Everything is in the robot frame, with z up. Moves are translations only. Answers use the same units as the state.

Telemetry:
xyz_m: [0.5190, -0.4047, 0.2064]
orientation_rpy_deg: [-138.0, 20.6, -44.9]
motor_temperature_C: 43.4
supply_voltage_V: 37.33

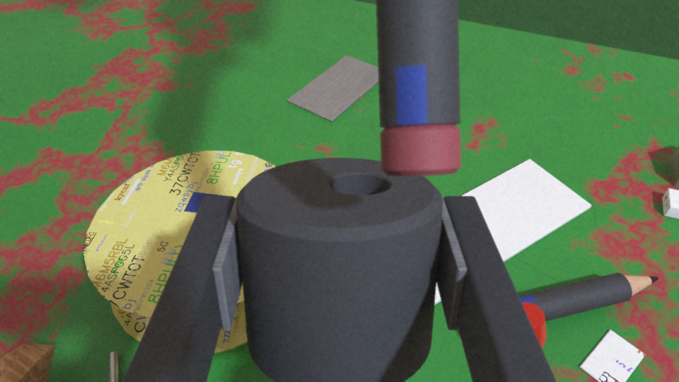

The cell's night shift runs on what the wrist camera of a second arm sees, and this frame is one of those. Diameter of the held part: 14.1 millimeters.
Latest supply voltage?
37.33 V
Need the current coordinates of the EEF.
[0.5190, -0.4047, 0.2064]
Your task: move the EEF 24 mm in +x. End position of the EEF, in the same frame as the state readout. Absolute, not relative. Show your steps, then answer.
Now at [0.5190, -0.4047, 0.2064]
Move by [0.0240, 0.0000, 0.0000]
x: 0.5190 + 0.0240 = 0.5430
y: -0.4047 + 0.0000 = -0.4047
z: 0.2064 + 0.0000 = 0.2064
So: [0.5430, -0.4047, 0.2064]
